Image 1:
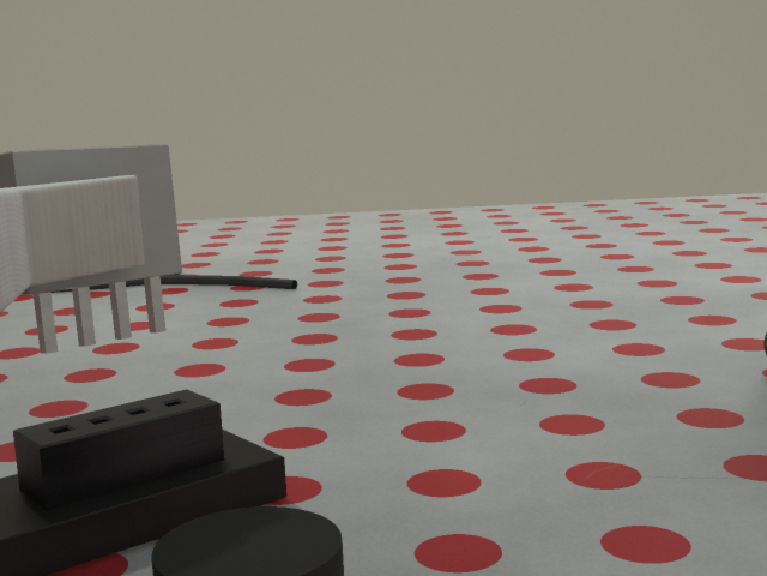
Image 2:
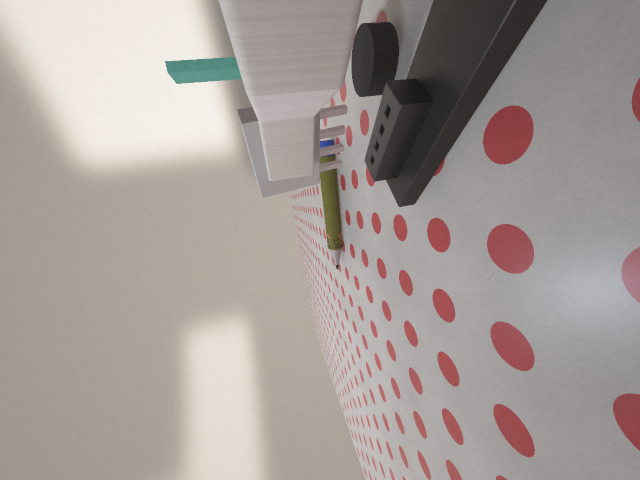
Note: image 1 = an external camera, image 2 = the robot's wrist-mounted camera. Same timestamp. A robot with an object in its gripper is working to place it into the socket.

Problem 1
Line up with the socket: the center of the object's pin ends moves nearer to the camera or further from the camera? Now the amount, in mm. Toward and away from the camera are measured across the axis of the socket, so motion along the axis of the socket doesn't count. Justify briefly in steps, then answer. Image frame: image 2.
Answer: Image 2: leading end at [343, 138], socket at [378, 138]
Image 1: leading end at [105, 341], socket at [119, 415]
Let g be the gap along the axis, d the offset away from image 2's camera, and s the offset downward in image 2
s ≈ -1.4 mm
In image 2 it looks 13.9 mm out along the axis: 0.91 g + 0.42 d = 13.9
In image 1 it looks -1.3 mm across the axis (right is positive): 0.9 d + 0.43 s = -1.3
Solving: g = 15.6 mm, d = -0.8 mm
Answer: further, 0.8 mm
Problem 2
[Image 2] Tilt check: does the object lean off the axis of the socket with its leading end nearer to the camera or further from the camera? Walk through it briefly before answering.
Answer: If it were straight, the object would be seen about 72° from end-on
It's seen about 69° from end-on
Its tail end leans 72 - 69 = 3° nearer to the camera, so its leading end points further from the camera
Answer: further
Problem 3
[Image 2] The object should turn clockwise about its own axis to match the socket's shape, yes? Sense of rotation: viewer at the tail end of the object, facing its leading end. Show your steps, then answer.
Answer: Across its leading end, its midline runs from [341, 165] to [346, 105]
Matched to the socket, that would run from [340, 162] to [347, 108]
So it's rolled about 6° anticlockwise
Answer: yes
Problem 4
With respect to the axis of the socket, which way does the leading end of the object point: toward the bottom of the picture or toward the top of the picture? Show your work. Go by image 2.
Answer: Leading end at [343, 138]
30 mm back along its center line: [271, 154]
If it were straight, that would be at [269, 147]
The difference has a component of 7.0 px toward the bottom of the picture
At about 2.79 px/mm, that's 7.0 / 2.79 = 2.5 mm
Its tail end leans asin(2.5 / 30) = 5° that way, so its leading end points toward the top of the picture
Answer: up
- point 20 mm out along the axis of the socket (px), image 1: [110, 318]
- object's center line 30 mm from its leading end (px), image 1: [87, 189]
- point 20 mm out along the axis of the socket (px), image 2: [333, 143]
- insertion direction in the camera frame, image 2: [0.97, -0.18, 0.16]
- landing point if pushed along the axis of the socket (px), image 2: [379, 134]
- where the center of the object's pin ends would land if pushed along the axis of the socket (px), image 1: [112, 417]
